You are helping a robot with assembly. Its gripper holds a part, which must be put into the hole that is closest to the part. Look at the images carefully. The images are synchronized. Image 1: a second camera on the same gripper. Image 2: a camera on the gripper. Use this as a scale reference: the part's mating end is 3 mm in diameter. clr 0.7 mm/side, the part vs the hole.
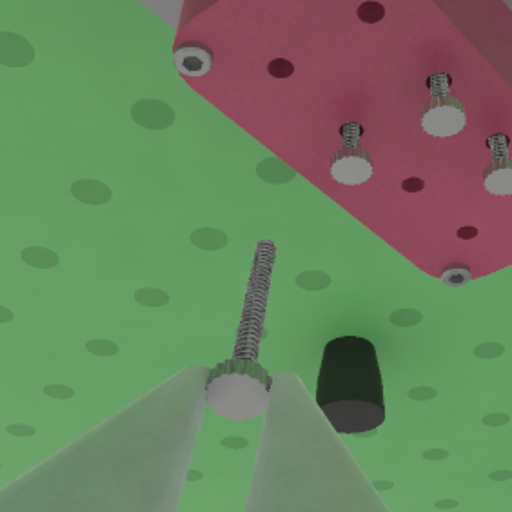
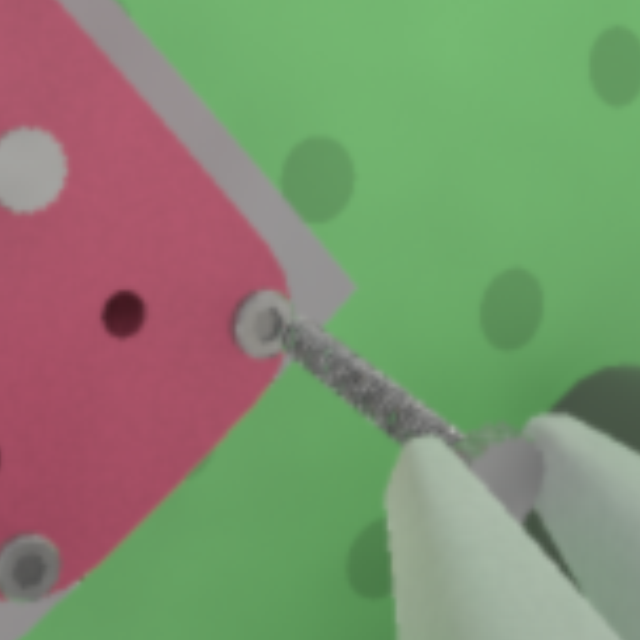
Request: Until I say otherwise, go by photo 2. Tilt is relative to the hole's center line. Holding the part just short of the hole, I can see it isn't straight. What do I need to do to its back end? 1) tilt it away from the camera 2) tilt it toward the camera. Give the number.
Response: 2
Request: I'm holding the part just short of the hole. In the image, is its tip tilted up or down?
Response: Up
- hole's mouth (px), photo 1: (280, 68)
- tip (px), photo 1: (266, 247)
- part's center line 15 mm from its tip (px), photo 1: (251, 324)
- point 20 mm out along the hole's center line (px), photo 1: (273, 158)
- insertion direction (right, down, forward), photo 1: [-0.02, -0.68, 0.73]
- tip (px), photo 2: (295, 334)
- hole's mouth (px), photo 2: (124, 314)
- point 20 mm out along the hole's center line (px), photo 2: (213, 340)
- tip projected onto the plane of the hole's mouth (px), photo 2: (124, 291)
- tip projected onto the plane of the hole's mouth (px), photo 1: (280, 77)
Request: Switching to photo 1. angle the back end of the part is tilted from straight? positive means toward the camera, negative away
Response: +15.2°
